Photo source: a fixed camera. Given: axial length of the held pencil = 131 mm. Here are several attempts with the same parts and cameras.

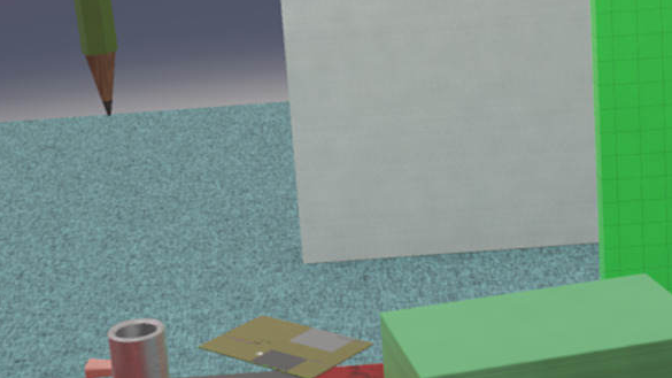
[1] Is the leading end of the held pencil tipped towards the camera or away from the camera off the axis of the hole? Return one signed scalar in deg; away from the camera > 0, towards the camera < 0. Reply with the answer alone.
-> 1
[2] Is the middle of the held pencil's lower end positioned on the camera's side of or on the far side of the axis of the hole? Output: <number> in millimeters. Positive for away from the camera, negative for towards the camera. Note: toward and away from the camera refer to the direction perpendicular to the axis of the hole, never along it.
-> 1.9
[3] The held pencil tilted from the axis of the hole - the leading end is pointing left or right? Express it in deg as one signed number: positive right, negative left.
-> 2

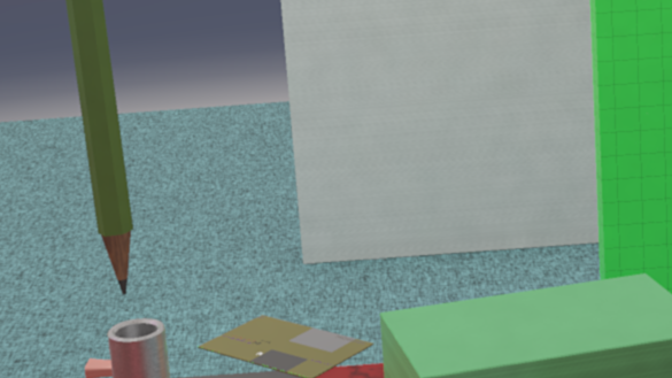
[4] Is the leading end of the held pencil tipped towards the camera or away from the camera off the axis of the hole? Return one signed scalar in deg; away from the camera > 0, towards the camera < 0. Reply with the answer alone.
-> -3
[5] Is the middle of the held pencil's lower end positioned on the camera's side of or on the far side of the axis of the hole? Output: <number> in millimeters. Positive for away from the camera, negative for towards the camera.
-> -1.5
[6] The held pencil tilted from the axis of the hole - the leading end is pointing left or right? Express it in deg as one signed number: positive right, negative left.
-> 1

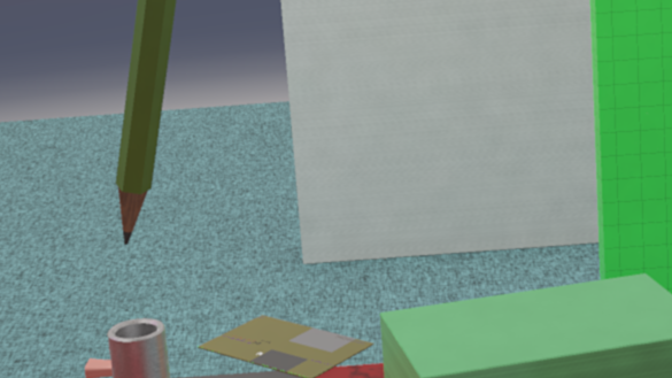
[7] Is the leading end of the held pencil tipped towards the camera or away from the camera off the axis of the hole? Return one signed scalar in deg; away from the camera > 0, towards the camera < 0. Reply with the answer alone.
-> 12
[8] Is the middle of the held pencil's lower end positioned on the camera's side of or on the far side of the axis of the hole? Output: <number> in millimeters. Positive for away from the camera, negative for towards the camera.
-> 0.4
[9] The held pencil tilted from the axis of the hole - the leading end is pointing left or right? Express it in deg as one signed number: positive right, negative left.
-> -12

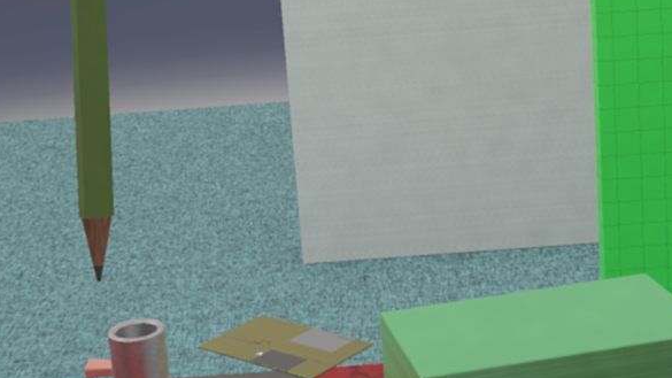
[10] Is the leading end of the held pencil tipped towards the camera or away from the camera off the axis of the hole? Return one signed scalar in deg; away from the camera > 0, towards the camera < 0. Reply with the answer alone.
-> -11
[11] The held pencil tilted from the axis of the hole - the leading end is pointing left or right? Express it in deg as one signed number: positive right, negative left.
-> -4

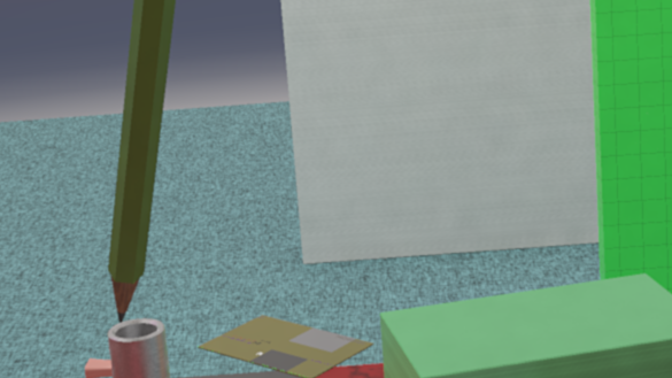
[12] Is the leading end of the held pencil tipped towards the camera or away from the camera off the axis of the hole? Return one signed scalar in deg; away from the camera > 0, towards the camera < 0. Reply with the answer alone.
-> 23
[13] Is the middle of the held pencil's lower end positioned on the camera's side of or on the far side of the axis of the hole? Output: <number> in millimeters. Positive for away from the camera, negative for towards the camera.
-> -2.6
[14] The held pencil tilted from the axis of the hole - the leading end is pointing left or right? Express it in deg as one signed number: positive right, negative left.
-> -9
